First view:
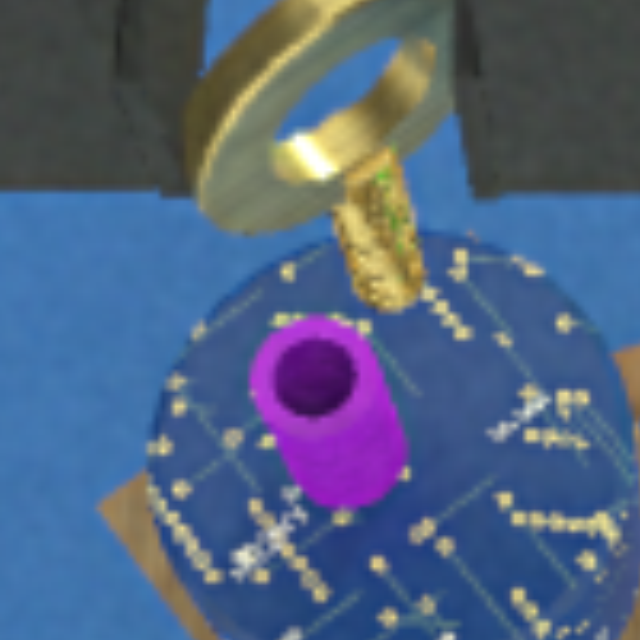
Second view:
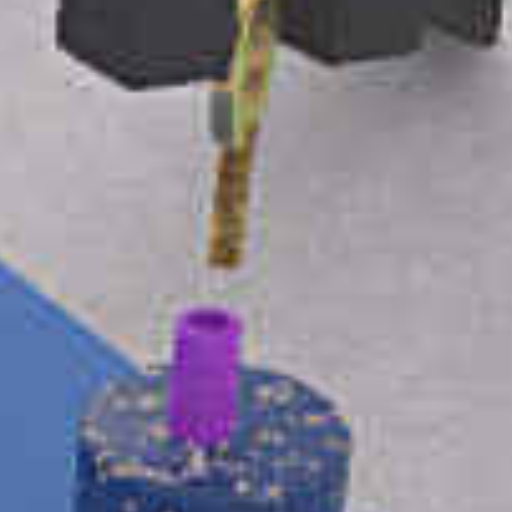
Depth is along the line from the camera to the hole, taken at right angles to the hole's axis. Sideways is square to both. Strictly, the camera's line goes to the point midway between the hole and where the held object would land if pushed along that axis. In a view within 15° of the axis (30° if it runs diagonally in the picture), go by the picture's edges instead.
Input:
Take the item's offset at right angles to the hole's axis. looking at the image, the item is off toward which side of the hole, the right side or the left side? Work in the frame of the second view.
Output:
the right side

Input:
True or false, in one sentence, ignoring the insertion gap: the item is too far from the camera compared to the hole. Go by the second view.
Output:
True, it is too far from the camera.

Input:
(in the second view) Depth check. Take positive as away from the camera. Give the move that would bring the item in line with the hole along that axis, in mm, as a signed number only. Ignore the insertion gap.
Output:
-7.4
